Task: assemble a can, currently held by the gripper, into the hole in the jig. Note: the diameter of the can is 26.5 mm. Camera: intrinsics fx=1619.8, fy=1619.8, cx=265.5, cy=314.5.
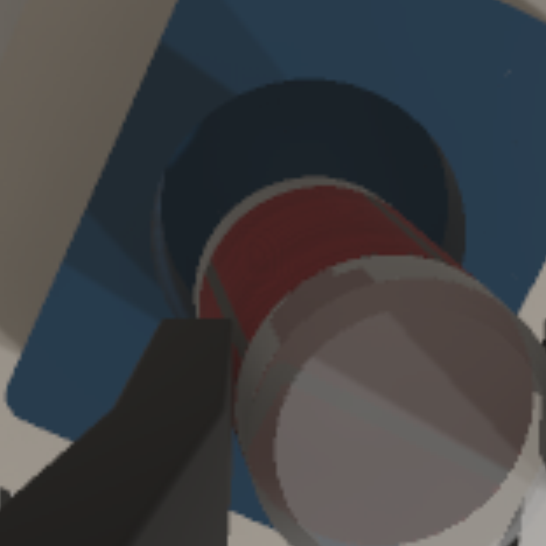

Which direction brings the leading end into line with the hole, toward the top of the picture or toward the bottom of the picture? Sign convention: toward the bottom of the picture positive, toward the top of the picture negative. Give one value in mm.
-5
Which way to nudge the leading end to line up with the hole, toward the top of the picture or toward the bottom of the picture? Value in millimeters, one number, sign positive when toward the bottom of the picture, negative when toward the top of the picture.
-5
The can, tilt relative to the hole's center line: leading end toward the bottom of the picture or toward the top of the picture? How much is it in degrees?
0 deg
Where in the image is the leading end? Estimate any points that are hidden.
(308,289)
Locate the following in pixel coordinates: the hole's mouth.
(308,237)
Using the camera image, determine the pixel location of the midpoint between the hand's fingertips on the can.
(387,387)
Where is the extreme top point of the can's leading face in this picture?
(309,192)
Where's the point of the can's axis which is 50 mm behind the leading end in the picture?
(395,418)
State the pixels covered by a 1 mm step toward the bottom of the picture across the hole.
8.5
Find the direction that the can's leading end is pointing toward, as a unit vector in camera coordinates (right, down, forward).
[-0.12, -0.23, 0.96]
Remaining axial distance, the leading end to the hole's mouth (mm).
Unclear when looking along the axis: probably 0 to 11 mm. A side view would help.
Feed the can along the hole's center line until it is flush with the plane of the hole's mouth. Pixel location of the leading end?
(307,282)
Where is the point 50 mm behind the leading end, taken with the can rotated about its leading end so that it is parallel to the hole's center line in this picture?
(323,423)
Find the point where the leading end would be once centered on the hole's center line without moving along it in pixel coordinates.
(309,242)
